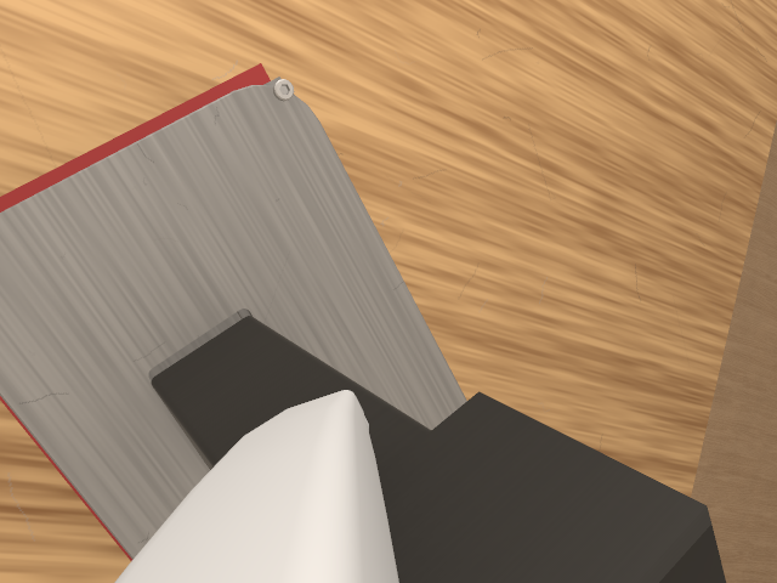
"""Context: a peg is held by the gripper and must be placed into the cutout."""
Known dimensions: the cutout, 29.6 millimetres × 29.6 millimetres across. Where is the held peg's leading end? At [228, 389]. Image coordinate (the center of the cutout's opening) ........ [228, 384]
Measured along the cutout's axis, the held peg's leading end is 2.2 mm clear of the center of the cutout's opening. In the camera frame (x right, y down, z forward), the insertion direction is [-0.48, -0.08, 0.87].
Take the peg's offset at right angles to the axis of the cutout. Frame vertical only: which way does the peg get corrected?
Toward the top
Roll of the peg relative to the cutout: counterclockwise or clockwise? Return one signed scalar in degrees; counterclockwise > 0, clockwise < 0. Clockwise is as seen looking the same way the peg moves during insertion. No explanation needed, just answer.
-1
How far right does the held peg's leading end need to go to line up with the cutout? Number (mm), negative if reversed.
+0.5
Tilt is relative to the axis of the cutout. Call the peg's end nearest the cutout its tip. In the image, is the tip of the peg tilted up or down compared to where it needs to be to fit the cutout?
up
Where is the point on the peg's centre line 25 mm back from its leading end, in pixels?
[265, 425]
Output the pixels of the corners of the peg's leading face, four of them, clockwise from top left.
[152, 380], [248, 317], [295, 398], [208, 461]
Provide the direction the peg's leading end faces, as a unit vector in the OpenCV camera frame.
[-0.53, -0.20, 0.83]
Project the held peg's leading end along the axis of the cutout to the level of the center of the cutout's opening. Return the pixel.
[226, 388]
